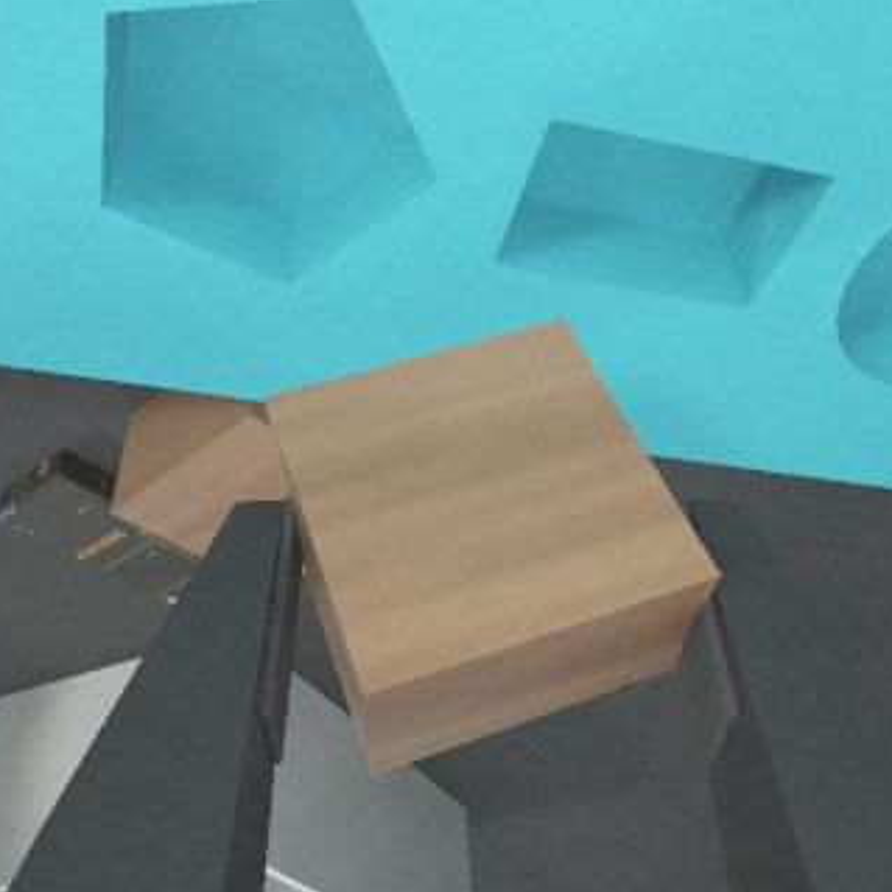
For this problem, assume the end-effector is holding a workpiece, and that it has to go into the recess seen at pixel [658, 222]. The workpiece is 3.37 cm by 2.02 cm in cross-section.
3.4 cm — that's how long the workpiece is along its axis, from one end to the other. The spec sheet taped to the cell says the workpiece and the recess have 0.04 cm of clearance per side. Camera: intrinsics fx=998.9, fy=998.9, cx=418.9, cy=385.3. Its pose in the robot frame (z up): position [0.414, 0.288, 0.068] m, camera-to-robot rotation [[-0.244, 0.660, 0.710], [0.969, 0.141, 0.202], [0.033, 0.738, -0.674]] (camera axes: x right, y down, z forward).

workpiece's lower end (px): (418, 413)
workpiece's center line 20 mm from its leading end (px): (484, 559)
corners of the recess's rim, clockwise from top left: (551, 118), (835, 177), (747, 308), (492, 264)
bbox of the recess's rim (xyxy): [492, 118, 835, 308]
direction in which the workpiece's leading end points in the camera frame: [-0.34, -0.73, 0.59]
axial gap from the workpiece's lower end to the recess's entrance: 18.5 mm
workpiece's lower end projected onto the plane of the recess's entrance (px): (413, 303)
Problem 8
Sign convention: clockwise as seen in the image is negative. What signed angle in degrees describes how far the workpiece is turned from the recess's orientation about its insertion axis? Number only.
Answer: 14
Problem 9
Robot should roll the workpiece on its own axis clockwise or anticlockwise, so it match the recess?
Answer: clockwise
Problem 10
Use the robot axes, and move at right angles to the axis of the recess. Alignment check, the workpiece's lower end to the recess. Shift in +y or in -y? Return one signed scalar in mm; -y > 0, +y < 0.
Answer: -25.2
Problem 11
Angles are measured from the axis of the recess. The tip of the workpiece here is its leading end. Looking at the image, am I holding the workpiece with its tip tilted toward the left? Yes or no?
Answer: Yes
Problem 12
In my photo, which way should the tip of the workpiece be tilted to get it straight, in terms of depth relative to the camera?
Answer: Away from the camera
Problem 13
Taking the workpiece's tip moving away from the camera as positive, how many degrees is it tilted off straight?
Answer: -7°
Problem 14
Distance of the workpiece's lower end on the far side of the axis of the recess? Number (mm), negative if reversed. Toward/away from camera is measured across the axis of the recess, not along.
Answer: 5.9
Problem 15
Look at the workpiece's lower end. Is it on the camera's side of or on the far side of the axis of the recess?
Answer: far side
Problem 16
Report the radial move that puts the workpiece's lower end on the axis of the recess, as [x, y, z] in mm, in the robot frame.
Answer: [-18.9, 25.2, 0.0]
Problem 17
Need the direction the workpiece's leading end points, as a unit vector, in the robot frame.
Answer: [0.02, -0.31, -0.95]
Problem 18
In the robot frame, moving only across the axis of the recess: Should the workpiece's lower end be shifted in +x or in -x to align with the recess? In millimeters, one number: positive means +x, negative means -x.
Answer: -18.9
